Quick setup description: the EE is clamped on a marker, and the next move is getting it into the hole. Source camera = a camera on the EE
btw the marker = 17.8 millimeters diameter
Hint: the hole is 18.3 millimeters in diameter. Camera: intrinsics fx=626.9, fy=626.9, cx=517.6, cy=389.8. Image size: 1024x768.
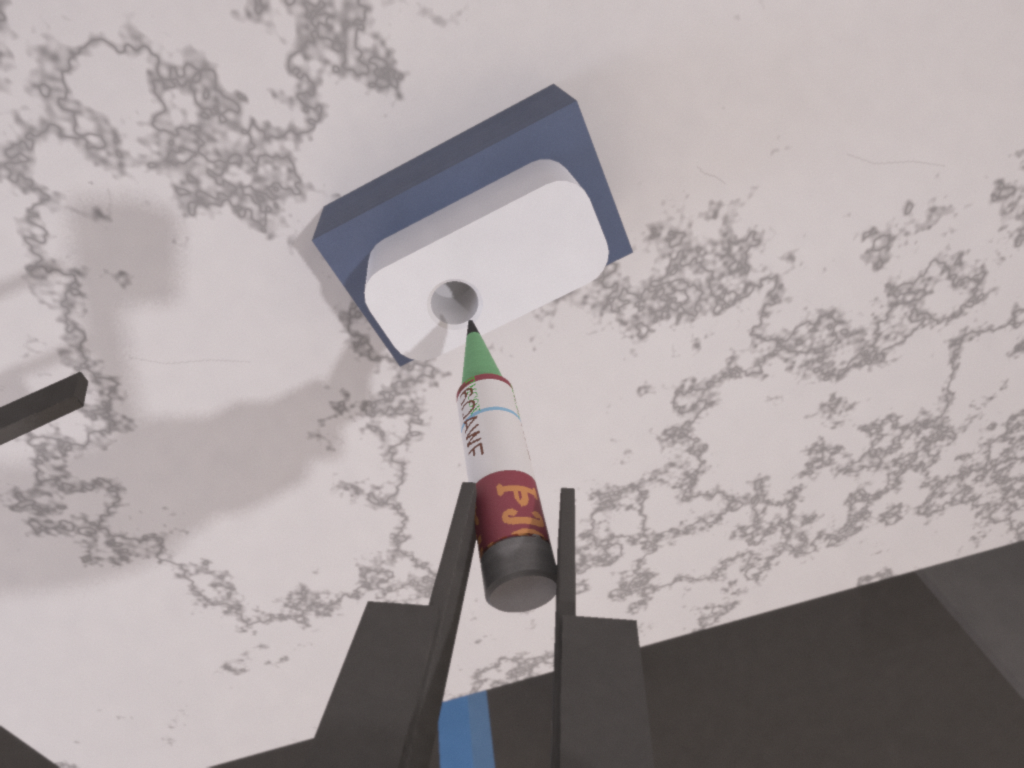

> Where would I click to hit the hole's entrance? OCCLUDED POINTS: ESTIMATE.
(455, 305)
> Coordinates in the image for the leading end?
(470, 321)
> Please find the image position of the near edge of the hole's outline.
(451, 283)
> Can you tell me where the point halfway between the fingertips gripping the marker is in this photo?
(517, 513)
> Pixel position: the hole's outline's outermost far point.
(458, 326)
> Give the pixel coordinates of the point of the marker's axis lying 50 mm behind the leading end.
(489, 420)
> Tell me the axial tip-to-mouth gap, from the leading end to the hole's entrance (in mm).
19.7 mm
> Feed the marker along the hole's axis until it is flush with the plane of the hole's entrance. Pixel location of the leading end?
(466, 298)
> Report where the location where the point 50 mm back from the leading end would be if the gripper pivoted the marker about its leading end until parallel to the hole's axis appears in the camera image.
(485, 400)
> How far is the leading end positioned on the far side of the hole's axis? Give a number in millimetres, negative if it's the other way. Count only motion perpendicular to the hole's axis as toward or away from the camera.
-2.1
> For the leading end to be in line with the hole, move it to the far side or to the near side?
Far side
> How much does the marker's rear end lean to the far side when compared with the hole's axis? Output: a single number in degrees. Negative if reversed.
+9.0
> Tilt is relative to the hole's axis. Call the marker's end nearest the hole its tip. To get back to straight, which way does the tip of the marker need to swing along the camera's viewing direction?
Away from the camera
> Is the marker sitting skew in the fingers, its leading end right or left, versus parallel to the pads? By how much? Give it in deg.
Left, 14.3°
